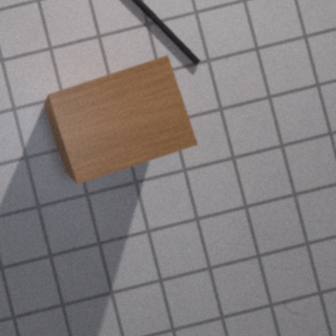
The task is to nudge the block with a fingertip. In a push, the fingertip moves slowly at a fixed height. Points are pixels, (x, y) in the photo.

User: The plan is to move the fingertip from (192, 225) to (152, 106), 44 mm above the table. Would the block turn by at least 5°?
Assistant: Yes.
